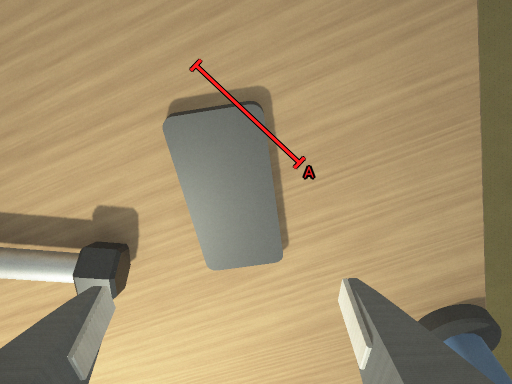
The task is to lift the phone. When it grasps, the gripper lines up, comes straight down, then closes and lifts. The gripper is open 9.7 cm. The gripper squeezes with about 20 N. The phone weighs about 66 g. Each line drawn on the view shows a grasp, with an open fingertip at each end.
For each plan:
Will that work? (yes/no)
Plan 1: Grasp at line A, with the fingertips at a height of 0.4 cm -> no
